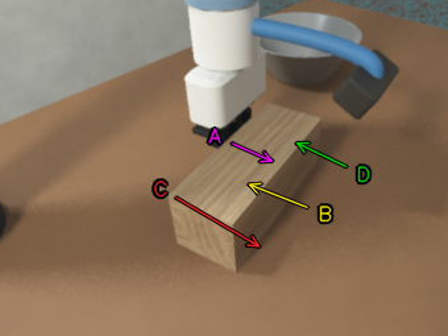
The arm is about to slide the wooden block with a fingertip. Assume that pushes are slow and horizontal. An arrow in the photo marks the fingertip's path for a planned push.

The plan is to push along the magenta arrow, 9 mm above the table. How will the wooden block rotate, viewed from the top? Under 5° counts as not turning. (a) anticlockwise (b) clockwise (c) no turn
b

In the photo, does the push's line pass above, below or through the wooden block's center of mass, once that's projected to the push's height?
Above it

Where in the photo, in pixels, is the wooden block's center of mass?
[253, 176]

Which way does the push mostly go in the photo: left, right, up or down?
right

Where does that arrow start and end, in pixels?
From [232, 143] to [271, 161]
